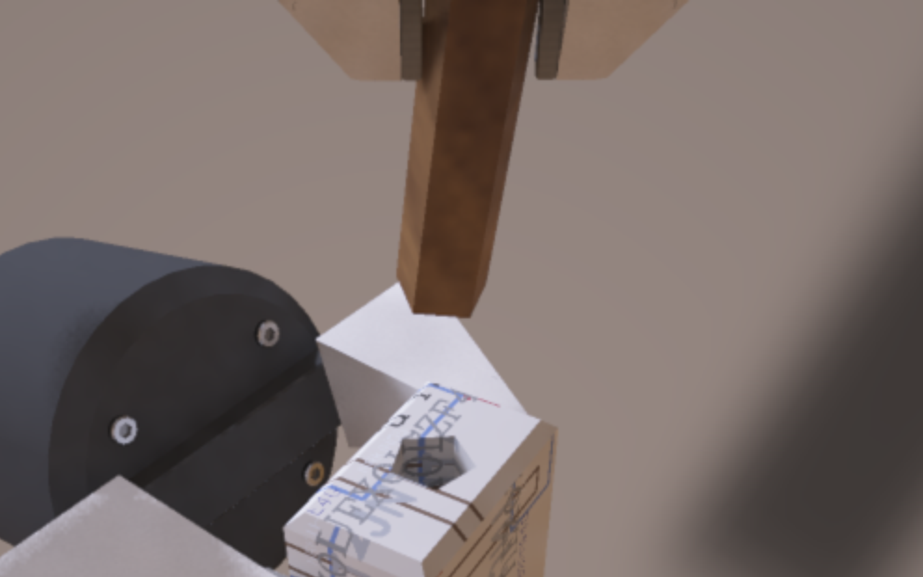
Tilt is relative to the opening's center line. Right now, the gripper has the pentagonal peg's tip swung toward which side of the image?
Left
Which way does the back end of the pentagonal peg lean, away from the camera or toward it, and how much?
Toward the camera, 9 degrees.
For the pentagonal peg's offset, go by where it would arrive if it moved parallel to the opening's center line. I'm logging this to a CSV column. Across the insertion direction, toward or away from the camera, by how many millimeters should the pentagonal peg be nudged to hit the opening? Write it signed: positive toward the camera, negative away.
1.9
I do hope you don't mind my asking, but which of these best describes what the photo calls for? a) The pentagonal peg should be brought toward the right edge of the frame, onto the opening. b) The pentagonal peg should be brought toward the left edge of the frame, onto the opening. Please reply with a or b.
b
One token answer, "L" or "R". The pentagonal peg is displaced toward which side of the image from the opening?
R
